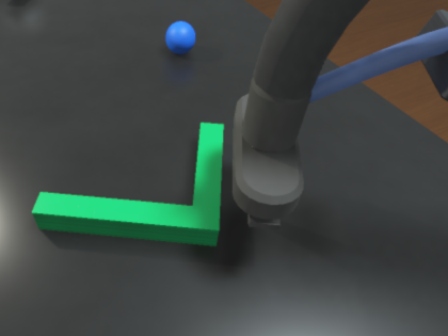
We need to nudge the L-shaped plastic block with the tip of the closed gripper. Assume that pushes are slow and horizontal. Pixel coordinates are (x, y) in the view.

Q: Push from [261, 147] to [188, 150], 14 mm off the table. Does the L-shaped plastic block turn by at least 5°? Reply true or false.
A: true
